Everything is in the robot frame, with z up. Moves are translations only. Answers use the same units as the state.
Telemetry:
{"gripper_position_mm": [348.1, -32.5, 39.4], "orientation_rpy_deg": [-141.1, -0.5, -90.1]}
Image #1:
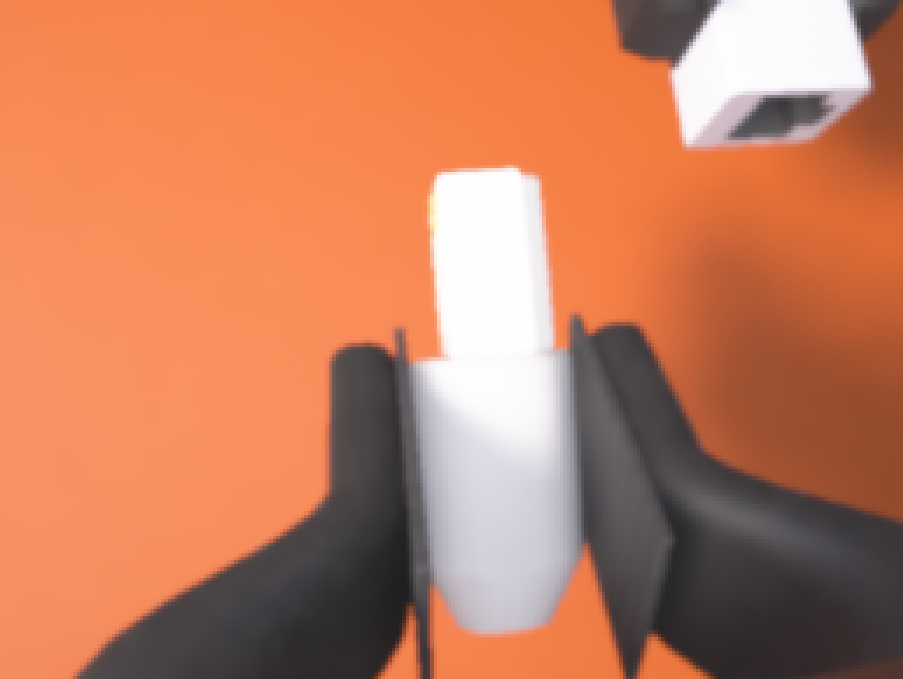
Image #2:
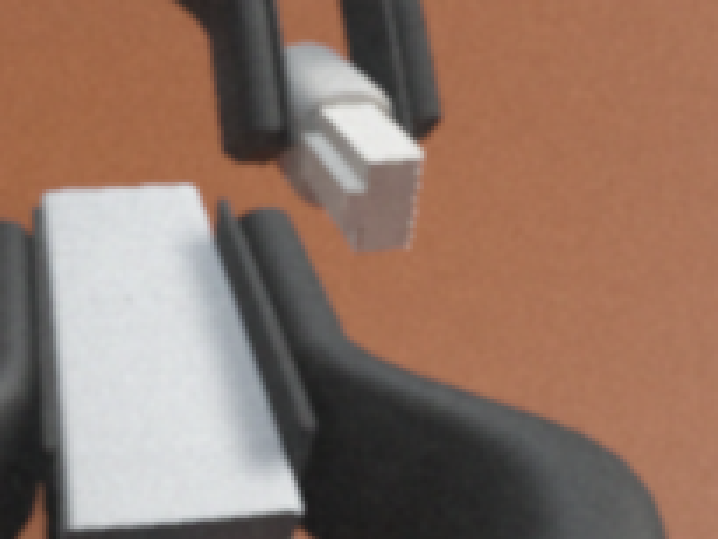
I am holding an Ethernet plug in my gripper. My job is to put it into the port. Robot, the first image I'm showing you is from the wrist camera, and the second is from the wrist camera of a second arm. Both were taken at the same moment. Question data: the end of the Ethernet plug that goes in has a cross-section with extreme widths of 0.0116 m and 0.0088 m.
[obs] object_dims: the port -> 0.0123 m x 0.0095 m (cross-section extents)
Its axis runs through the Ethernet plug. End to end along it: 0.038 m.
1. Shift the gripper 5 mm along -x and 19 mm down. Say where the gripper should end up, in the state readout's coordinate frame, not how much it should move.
[343.1, -32.5, 20.4]
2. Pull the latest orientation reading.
[-141.1, -0.5, -90.1]
